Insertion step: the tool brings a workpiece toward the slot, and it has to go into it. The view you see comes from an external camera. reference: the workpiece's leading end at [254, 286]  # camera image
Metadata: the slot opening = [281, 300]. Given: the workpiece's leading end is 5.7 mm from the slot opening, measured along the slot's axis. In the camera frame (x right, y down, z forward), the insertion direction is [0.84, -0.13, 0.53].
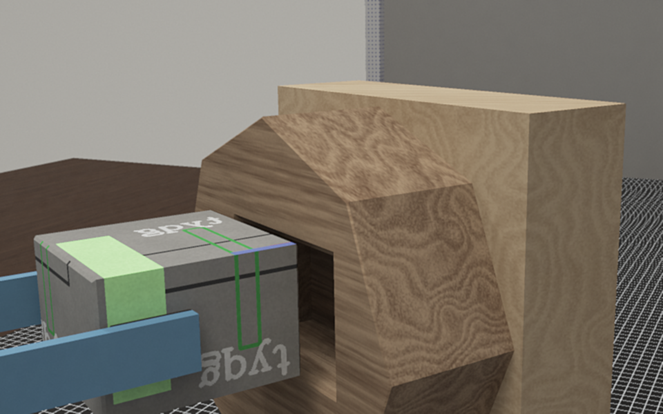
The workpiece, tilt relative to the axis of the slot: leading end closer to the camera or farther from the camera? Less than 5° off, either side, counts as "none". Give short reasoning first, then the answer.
If it were straight, the workpiece would be seen about 64° from end-on
It's seen about 64° from end-on
Its back end leans 64 - 64 = 0°
=> none
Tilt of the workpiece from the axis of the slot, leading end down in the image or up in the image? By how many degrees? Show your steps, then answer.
Leading end at [254, 286]
50 mm back along its center line: [70, 323]
If it were straight, that would be at [70, 323]
The difference has a component of 0.0 px up in the image
At about 4.16 px/mm, that's 0.0 / 4.16 = 0.0 mm
Its back end leans asin(0.0 / 50) = 0° that way
=> 0°
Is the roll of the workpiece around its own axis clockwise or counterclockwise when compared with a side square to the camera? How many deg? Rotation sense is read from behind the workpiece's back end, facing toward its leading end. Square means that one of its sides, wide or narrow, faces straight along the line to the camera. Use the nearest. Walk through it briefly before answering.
Across its leading end, its midline runs from [252, 227] to [256, 343]
Square to the camera, that would run from [242, 227] to [266, 346]
So it's rolled about 19° clockwise
=> Clockwise, 19°
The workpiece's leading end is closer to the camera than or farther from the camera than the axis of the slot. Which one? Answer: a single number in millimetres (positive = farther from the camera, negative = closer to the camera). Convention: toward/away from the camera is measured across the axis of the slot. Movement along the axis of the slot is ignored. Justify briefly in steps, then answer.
Leading end at [254, 286], slot at [281, 300]
Gap along the axis ≈ 5.7 mm
Pushed straight in, it lands at [273, 282]
Its miss has a component of 4.5 px farther from the camera
Scale that way ≈ 1.69 px/mm
Offset = 4.5 / 1.69 = 2.7 mm
=> 2.7
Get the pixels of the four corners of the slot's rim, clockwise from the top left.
[237, 221], [329, 258], [331, 392], [241, 335]
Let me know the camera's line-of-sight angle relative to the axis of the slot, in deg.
62°
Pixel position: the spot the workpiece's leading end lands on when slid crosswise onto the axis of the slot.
[262, 305]
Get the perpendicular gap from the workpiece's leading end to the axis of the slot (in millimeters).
5.9 mm
